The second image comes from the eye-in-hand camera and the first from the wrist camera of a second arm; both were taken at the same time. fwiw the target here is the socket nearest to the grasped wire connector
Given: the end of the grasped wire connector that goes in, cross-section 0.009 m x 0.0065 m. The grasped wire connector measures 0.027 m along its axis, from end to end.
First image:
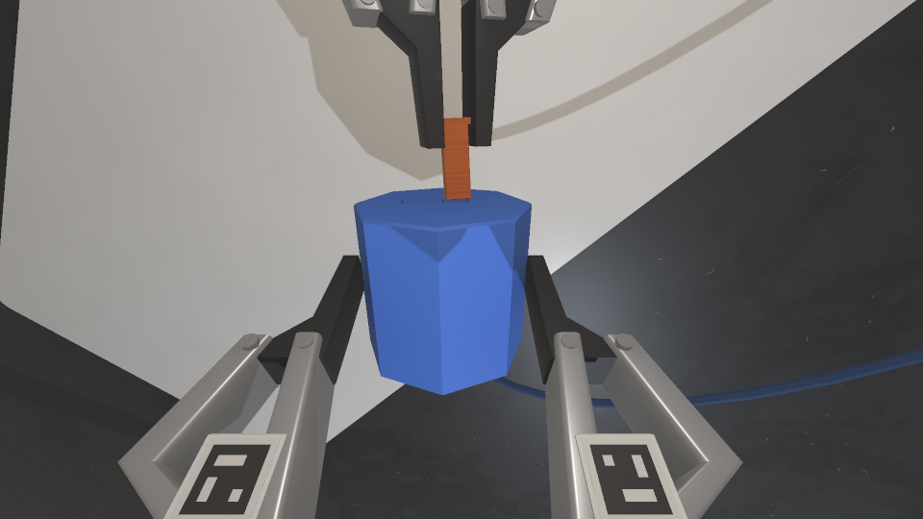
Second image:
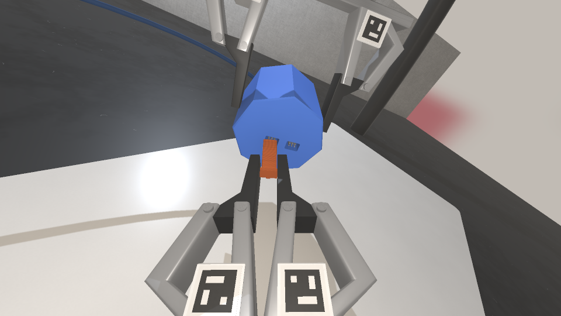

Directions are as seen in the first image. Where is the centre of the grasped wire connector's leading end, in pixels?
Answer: (457, 198)

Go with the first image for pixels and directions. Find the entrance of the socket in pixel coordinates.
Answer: (455, 200)

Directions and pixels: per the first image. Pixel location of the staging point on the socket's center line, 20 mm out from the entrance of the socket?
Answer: (454, 142)

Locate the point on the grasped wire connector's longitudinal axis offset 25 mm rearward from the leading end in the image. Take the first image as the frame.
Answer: (453, 124)

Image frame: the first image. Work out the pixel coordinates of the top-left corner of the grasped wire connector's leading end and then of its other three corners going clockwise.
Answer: (444, 198), (468, 196), (471, 198), (446, 200)

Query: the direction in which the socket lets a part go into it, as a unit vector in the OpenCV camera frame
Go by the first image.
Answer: [0.00, 0.93, 0.37]

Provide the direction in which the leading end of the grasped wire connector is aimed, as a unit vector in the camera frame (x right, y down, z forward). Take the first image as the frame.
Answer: [0.05, 0.96, 0.29]

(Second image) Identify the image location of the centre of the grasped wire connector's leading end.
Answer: (269, 142)

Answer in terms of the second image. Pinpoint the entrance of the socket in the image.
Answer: (271, 141)

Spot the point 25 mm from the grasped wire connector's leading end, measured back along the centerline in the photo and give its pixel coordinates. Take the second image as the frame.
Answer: (268, 171)

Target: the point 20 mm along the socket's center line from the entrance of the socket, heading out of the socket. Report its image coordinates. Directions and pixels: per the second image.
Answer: (269, 161)

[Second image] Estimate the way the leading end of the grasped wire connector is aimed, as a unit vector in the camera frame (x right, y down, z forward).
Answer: [-0.01, -0.74, 0.67]

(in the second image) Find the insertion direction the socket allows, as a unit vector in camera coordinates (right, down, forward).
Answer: [0.01, -0.67, 0.74]

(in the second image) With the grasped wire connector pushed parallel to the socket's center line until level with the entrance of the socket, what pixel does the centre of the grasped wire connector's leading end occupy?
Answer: (269, 142)

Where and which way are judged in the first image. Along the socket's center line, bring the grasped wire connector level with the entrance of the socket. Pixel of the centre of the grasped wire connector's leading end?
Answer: (457, 200)

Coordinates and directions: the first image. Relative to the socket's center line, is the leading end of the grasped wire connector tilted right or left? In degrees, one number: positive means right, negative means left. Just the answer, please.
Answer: 3

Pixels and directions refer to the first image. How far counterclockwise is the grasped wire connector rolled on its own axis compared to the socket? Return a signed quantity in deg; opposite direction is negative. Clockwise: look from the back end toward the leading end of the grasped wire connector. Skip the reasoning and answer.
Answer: 9

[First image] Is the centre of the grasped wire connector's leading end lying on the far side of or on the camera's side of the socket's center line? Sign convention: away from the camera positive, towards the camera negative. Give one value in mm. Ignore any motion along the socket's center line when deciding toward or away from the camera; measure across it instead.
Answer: 1.2
